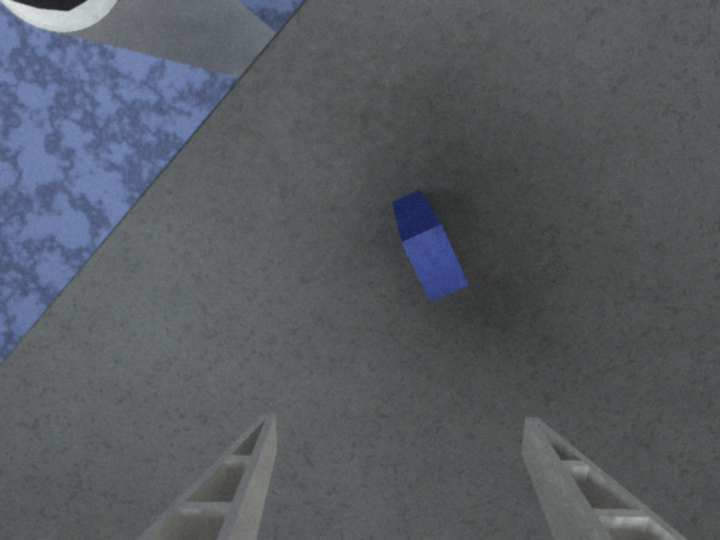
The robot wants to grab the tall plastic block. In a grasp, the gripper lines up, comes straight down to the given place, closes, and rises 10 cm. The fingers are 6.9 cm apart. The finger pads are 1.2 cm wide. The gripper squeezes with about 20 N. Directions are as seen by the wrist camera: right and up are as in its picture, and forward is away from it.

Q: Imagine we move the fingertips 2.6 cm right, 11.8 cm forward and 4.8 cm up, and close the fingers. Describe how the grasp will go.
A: It's held firmly, and lifts cleanly.

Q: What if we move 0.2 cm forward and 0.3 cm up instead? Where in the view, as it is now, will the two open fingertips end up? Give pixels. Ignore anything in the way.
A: [277, 418] and [522, 421]

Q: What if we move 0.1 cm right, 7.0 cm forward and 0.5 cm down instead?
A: [306, 391] and [473, 394]
